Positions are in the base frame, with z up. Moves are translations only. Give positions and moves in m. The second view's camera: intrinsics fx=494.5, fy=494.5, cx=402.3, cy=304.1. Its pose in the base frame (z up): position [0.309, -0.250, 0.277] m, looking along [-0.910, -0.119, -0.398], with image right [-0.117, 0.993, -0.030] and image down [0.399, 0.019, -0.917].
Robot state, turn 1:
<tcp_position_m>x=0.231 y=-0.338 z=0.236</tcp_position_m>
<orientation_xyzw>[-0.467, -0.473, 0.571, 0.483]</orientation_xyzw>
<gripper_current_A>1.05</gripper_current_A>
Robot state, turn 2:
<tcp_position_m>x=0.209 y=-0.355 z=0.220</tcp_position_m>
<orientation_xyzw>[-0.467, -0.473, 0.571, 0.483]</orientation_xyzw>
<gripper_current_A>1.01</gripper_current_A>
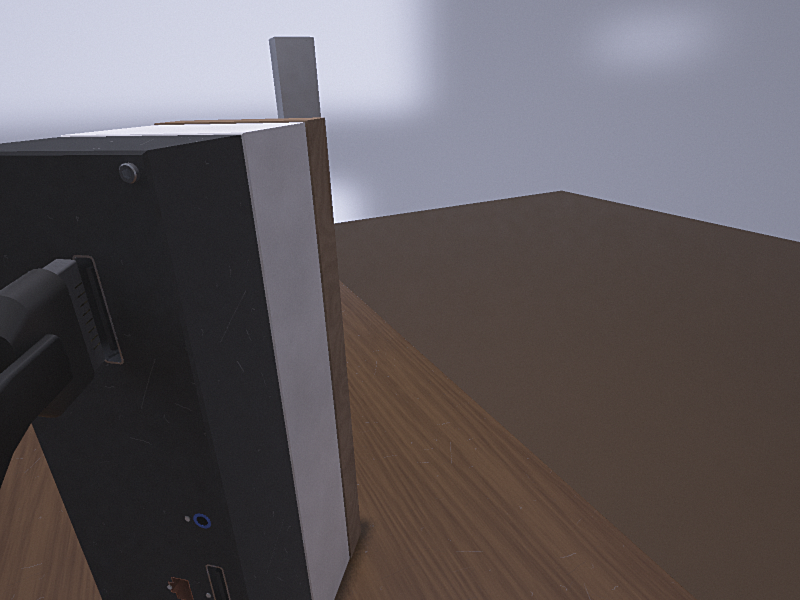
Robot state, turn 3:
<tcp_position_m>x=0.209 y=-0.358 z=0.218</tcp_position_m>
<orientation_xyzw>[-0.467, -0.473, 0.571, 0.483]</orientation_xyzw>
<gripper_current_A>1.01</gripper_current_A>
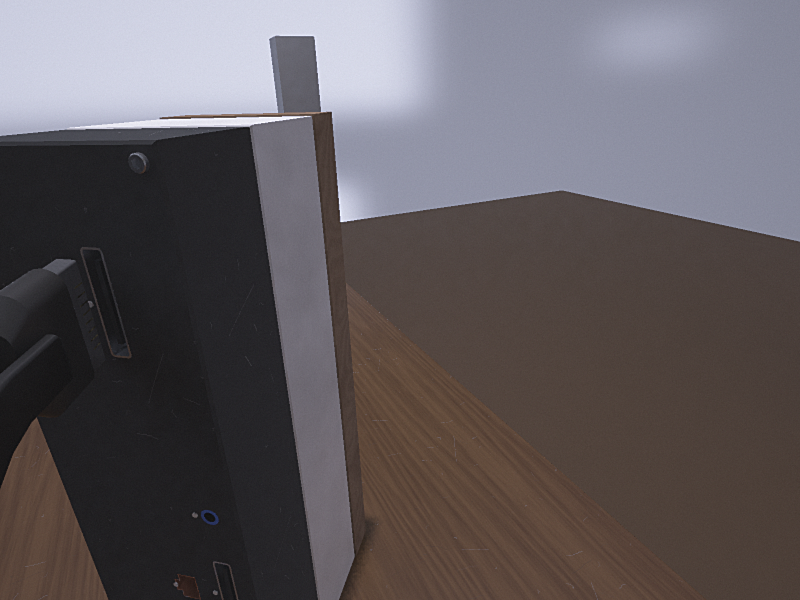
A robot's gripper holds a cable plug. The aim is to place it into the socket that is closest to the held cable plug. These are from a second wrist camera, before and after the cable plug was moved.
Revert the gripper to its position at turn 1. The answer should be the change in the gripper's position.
x=0.022 y=0.020 z=0.018
